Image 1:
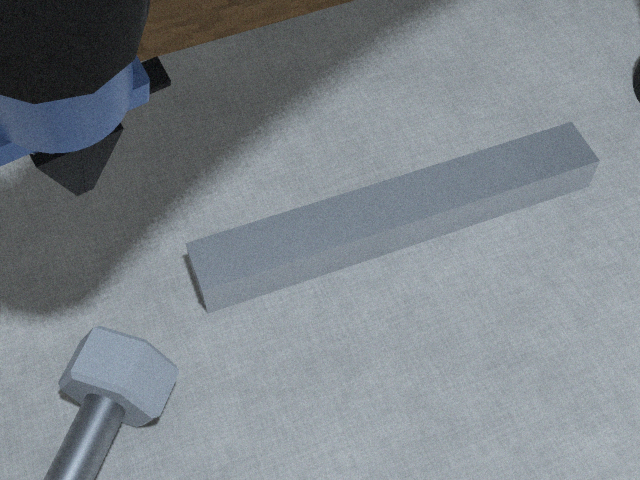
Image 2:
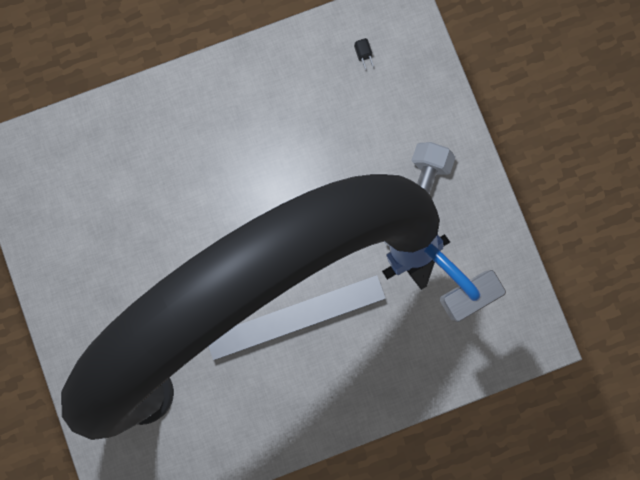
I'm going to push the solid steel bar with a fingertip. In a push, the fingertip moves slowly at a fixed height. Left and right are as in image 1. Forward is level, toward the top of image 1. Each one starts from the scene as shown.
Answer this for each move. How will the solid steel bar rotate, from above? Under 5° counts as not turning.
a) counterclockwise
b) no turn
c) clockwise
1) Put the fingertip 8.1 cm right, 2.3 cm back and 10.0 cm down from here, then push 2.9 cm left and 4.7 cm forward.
c
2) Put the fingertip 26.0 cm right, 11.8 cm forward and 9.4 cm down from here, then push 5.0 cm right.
b
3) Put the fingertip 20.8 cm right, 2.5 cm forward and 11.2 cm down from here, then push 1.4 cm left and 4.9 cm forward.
a
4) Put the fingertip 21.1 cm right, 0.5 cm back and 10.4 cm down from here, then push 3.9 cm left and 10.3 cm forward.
a
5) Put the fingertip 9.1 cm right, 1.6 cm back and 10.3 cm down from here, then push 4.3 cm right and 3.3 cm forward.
b
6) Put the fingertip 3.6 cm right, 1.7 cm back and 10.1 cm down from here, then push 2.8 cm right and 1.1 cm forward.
b
